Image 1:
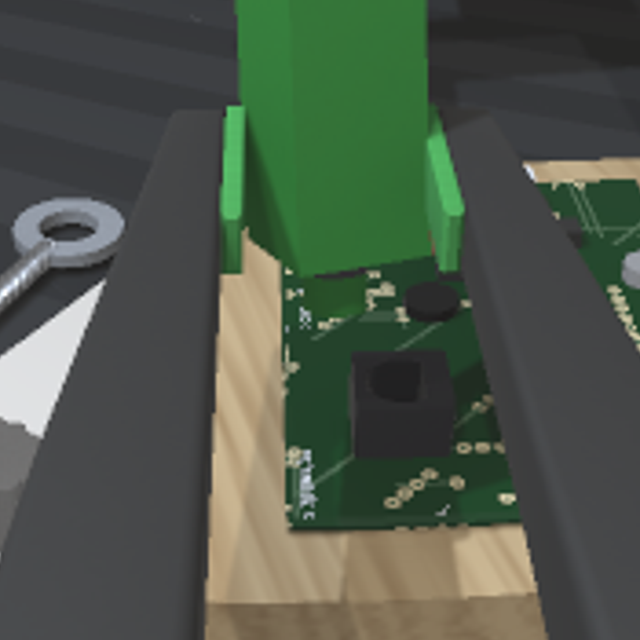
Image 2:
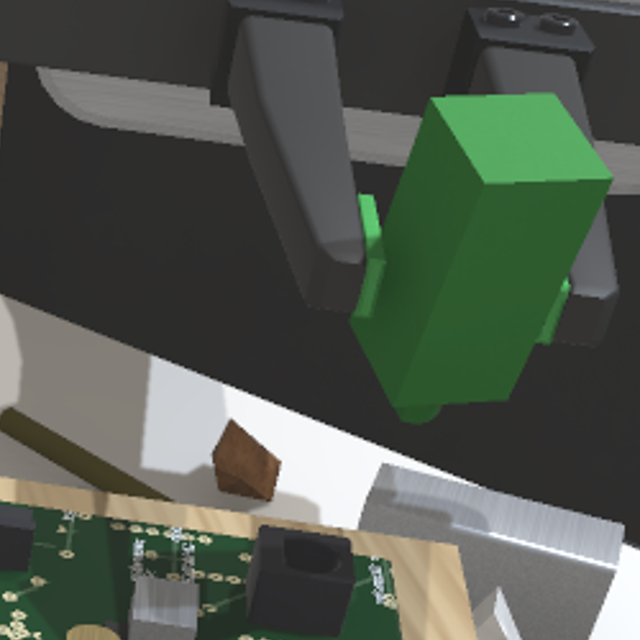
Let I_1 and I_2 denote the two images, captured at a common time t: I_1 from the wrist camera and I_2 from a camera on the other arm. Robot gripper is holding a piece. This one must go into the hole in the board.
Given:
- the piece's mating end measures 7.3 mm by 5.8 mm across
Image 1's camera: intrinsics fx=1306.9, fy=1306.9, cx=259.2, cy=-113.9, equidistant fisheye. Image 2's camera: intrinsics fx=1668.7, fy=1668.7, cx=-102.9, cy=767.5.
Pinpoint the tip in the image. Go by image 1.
[337, 306]
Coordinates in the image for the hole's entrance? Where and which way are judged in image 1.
[402, 378]
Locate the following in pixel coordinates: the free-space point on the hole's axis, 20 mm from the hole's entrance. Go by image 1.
[412, 234]
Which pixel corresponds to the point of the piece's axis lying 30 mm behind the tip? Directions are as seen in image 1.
[328, 20]
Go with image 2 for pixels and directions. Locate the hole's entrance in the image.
[306, 553]
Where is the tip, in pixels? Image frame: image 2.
[408, 403]
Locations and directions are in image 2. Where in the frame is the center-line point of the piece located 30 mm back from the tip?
[501, 182]
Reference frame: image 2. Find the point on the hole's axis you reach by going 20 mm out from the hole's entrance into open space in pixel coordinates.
[347, 402]
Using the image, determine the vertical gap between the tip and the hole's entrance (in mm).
16.9 mm
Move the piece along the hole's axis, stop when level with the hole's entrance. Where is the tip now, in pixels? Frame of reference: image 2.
[371, 527]
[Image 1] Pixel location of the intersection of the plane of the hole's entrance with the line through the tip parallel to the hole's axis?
[332, 430]
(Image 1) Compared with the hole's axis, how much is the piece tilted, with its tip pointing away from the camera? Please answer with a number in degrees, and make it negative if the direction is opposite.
-14.8
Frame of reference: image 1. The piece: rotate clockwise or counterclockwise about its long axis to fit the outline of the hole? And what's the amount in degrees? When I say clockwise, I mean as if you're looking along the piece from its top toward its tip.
clockwise, 20.4°
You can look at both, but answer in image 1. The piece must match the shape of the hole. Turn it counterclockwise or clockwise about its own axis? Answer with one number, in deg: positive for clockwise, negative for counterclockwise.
+20.4
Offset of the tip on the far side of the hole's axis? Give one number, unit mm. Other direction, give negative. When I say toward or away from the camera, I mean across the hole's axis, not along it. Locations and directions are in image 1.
-9.9
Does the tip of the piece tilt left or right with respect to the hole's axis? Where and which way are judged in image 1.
right
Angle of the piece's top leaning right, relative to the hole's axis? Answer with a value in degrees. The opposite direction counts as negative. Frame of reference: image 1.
-3.8
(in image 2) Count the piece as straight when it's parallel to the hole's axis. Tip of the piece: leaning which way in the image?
Left
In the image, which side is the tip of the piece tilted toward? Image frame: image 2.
Left
